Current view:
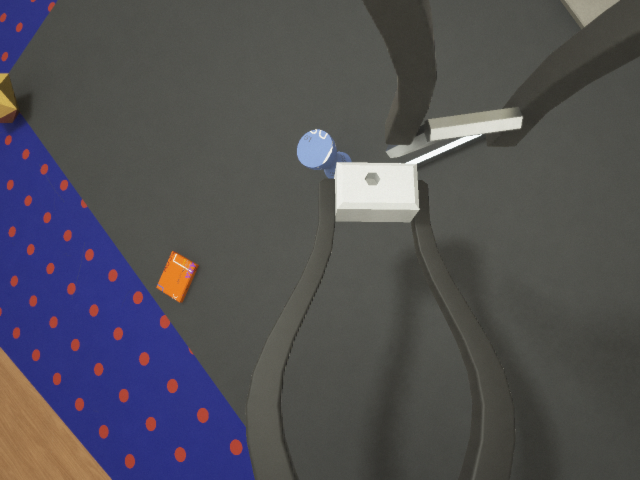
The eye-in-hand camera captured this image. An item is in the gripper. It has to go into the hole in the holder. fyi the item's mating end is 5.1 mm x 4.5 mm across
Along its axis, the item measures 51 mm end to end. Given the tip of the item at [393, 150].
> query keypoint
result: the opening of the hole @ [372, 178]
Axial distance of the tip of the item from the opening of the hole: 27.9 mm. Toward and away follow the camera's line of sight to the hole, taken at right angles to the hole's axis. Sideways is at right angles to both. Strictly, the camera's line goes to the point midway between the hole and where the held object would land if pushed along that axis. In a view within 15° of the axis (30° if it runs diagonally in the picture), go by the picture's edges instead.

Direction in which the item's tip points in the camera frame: [-0.05, -0.09, 0.99]
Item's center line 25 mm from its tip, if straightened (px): [411, 108]
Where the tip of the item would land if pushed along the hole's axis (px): [379, 183]
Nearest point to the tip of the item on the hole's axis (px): [385, 145]
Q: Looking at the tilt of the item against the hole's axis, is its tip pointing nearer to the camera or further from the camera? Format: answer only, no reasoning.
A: Further
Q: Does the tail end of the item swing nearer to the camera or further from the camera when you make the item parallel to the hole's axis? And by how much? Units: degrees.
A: 19° further
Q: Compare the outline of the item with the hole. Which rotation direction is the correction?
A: Clockwise
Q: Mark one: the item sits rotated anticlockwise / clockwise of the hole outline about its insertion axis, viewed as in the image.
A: anticlockwise
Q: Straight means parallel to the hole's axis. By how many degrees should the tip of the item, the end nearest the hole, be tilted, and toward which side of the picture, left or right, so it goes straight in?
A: 8° to the right
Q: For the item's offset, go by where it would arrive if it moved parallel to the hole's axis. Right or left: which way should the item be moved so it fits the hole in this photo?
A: left
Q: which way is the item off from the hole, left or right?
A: right
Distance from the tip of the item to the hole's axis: 3.2 mm
